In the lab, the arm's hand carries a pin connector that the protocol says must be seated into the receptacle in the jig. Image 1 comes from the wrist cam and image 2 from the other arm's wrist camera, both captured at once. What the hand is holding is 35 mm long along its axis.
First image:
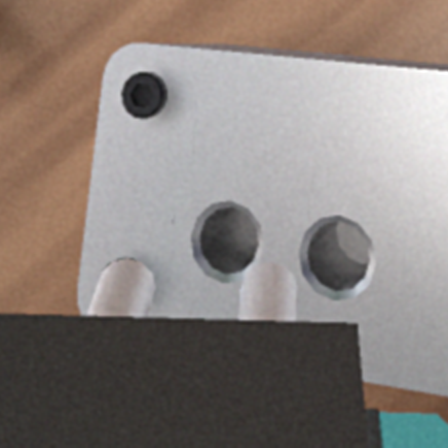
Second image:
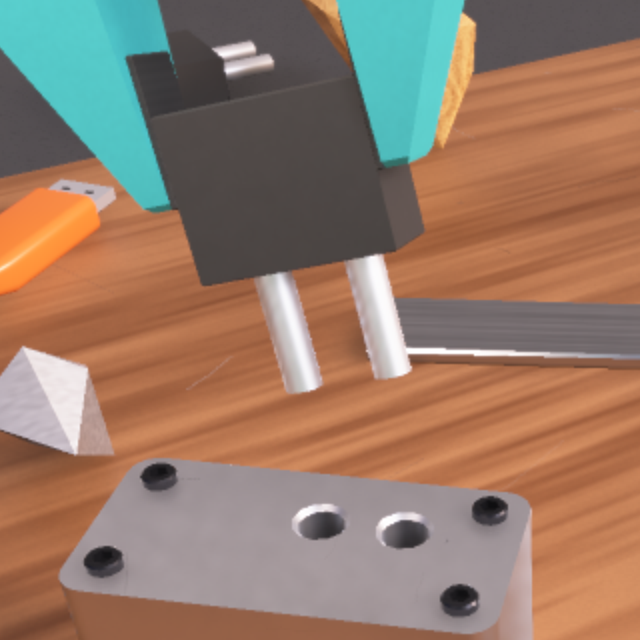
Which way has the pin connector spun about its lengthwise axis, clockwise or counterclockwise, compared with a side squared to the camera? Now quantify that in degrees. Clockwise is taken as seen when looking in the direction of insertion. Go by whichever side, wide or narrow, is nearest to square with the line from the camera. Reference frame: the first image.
10° counterclockwise
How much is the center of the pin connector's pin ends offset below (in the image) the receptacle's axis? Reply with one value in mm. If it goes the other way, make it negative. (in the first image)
-1
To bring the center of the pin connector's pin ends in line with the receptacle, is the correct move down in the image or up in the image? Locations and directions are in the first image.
down
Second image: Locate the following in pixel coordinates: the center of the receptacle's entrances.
(362, 526)
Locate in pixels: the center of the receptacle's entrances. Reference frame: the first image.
(281, 249)
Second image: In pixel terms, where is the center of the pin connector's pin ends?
(348, 380)
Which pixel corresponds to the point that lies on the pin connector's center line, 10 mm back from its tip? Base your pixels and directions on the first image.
(184, 360)
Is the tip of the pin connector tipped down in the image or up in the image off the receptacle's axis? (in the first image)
up
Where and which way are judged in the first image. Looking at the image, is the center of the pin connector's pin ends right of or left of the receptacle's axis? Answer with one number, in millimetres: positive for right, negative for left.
-1
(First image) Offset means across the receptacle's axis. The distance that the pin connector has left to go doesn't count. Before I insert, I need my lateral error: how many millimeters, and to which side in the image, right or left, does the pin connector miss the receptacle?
1 mm, left
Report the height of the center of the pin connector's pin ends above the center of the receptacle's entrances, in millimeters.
24
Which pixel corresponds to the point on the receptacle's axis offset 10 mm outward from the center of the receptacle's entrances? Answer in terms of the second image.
(355, 467)
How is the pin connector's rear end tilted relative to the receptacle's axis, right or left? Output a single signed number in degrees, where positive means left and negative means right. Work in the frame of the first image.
-13
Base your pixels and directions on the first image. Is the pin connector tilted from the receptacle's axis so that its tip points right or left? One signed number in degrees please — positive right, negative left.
-13
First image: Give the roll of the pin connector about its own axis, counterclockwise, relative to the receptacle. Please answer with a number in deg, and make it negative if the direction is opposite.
1
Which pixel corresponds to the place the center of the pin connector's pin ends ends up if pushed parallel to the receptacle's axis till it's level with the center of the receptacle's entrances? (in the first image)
(274, 238)
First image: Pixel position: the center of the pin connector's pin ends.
(198, 288)
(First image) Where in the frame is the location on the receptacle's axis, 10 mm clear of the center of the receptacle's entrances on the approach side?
(254, 268)
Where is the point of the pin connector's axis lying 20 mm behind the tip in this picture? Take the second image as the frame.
(305, 221)
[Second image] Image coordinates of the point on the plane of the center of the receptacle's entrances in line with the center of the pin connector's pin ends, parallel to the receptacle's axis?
(366, 530)
